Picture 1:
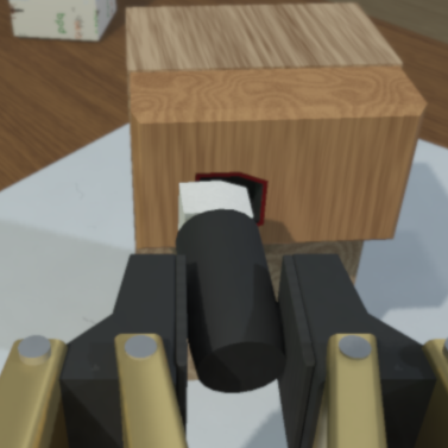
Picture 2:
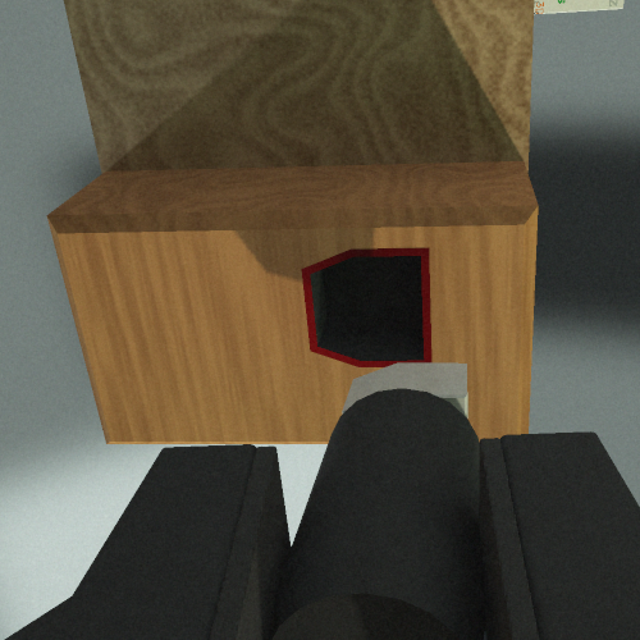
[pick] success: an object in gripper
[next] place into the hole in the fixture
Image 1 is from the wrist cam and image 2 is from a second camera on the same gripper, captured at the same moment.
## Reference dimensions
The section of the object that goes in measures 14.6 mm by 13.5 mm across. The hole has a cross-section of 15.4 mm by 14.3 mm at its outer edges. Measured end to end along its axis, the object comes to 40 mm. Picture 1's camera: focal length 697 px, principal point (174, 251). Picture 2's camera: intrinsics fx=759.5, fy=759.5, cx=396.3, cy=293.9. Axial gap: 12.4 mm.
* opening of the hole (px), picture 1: (230, 204)
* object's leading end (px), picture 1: (211, 207)
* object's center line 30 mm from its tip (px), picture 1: (232, 322)
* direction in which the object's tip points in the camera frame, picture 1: [-0.09, -0.72, 0.68]
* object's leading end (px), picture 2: (411, 417)
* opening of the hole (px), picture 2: (367, 310)
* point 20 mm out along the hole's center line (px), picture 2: (351, 396)
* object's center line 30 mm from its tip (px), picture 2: (384, 587)
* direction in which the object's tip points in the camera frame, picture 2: [0.09, -0.32, 0.94]
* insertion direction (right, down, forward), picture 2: [0.06, -0.44, 0.89]
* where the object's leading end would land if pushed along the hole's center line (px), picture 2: (414, 363)
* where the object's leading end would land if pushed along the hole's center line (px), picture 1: (205, 175)

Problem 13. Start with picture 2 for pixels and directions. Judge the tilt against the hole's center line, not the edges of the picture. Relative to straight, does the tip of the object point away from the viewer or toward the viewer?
away

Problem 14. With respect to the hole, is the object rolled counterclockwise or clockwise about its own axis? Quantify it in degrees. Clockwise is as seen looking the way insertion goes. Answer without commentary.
0°

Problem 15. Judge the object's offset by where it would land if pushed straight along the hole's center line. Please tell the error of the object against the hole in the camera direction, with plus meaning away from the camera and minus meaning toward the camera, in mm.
+7.2 mm

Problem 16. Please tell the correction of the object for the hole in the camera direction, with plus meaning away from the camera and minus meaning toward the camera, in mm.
-7.2 mm

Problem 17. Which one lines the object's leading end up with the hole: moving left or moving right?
left

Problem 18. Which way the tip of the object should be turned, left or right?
It should be turned to the left.

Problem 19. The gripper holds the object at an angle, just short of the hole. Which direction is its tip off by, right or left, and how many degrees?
Right, 3 degrees
